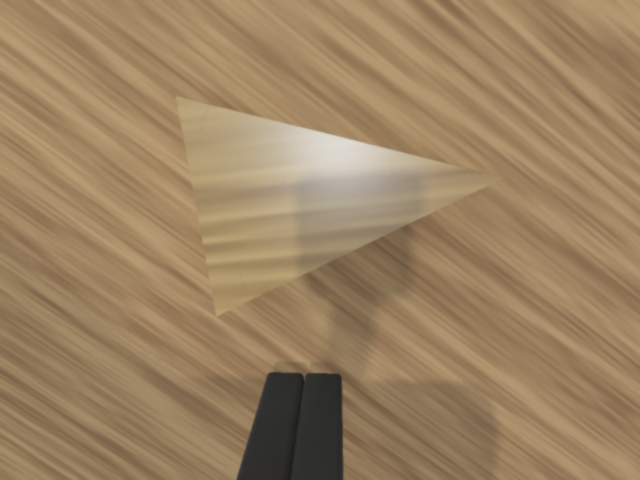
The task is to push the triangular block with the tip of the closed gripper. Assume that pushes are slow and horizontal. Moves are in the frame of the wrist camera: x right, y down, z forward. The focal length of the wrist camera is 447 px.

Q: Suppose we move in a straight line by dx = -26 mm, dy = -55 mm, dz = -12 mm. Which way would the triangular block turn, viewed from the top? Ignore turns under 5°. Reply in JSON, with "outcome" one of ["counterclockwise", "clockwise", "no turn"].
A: {"outcome": "clockwise"}

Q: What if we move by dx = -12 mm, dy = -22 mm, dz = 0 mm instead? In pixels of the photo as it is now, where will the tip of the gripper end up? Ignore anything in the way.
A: (268, 322)
